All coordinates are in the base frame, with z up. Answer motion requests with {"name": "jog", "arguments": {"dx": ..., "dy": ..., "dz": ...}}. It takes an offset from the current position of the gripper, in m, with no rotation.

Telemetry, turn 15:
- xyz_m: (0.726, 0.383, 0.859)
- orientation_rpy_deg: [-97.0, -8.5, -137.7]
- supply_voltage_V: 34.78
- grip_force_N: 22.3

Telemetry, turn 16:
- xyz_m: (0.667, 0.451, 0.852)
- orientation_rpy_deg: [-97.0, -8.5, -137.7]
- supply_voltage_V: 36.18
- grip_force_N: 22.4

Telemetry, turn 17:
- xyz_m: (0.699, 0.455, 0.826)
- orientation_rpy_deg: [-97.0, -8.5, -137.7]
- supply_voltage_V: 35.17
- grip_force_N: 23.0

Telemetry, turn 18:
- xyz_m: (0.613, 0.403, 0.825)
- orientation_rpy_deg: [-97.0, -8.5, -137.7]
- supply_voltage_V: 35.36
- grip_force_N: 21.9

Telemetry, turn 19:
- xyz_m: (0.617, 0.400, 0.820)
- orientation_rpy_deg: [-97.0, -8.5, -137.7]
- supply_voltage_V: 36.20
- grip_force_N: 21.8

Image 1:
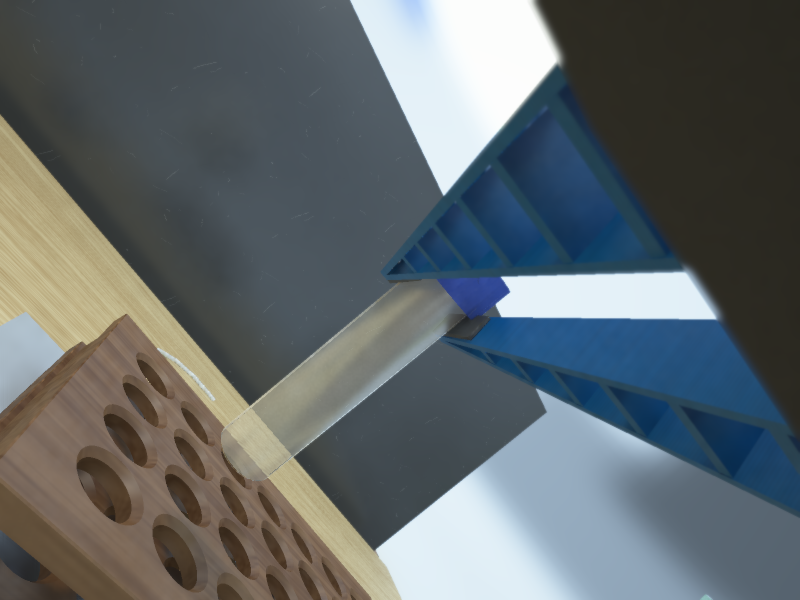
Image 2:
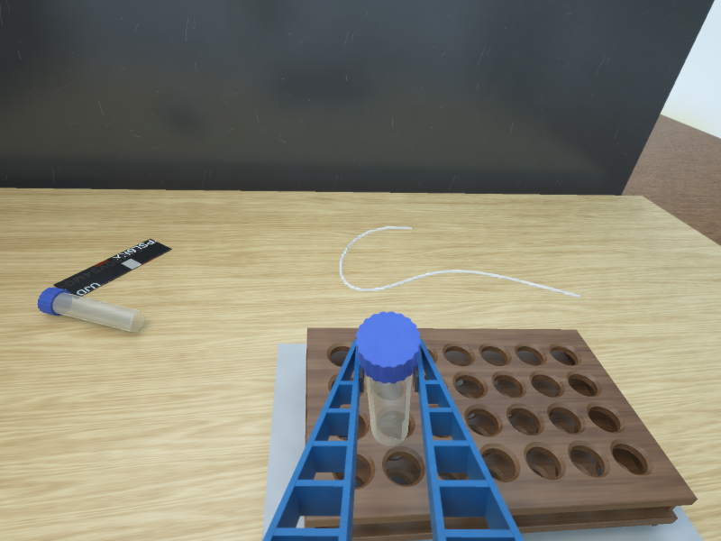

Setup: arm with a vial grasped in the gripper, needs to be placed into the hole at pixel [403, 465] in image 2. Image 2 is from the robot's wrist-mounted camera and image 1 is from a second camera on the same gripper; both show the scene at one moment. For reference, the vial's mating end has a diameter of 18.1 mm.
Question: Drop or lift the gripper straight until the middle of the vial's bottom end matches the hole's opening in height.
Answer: {"name": "jog", "arguments": {"dx": 0.000, "dy": 0.000, "dz": -0.026}}
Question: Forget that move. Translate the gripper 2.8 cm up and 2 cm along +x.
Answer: {"name": "jog", "arguments": {"dx": 0.020, "dy": 0.000, "dz": 0.028}}
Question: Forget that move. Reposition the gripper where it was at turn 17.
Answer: {"name": "jog", "arguments": {"dx": 0.082, "dy": 0.055, "dz": 0.006}}
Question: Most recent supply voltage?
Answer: 36.20 V
